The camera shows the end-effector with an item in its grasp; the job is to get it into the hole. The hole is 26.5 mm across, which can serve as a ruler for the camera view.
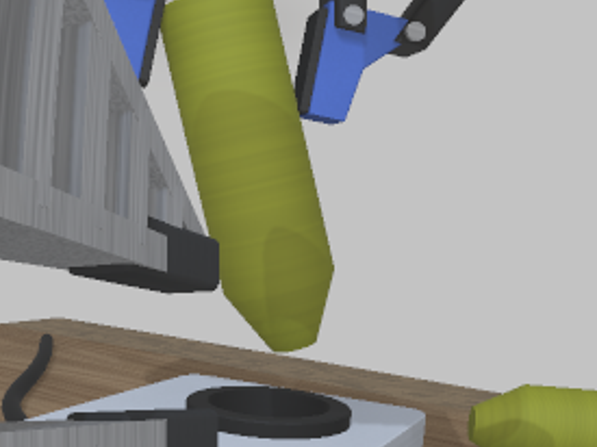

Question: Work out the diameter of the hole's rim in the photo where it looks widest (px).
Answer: 125 px

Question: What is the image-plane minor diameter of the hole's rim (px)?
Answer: 27 px

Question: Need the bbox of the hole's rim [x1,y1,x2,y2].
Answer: [206, 389, 331, 417]

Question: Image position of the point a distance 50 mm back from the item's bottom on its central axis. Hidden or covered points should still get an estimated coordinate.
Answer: (244, 136)

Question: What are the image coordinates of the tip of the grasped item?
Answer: (294, 346)

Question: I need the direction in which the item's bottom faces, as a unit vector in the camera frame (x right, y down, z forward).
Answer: [0.22, 0.94, 0.26]

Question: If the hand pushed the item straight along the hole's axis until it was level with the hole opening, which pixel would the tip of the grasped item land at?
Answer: (291, 384)

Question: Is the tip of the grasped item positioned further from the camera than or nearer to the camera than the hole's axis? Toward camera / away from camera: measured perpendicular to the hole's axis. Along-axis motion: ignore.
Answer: further

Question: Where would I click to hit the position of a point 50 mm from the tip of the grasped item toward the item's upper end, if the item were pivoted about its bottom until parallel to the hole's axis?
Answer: (312, 132)

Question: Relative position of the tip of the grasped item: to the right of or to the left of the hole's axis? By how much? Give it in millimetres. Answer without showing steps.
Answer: right, 4.7 mm

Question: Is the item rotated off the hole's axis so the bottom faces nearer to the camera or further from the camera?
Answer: further

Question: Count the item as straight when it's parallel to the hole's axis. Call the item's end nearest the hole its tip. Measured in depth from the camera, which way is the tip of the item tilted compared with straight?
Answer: Away from the camera

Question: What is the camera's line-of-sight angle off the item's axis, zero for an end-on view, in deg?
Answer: 78°

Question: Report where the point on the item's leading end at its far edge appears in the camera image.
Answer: (294, 341)

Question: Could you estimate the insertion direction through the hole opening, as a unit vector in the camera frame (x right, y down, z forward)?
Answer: [-0.09, 0.98, 0.19]

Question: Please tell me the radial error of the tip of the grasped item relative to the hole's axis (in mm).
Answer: 22.5 mm
